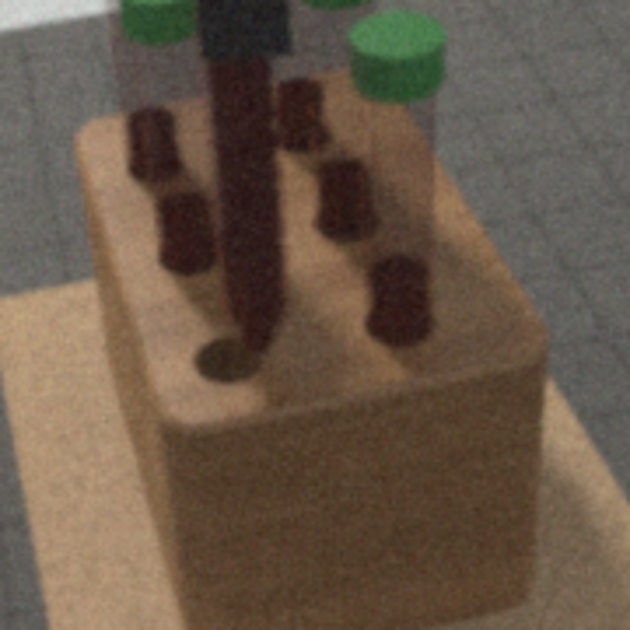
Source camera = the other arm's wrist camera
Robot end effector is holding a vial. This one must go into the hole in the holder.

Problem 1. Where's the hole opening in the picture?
(228, 360)

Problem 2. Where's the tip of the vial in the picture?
(260, 352)

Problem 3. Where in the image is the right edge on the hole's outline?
(264, 357)

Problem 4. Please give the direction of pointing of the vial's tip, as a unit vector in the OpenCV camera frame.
[0.12, 0.80, 0.59]

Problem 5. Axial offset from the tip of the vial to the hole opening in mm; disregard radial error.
1.4 mm

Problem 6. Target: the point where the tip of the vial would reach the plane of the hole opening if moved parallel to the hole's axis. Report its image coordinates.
(261, 360)

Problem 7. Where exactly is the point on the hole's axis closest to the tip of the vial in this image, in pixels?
(228, 352)

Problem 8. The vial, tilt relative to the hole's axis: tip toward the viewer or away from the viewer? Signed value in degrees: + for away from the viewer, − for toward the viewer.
0

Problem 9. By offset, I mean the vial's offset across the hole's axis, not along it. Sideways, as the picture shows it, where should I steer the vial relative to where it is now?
Further left

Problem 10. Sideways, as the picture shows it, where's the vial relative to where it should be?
Too far right
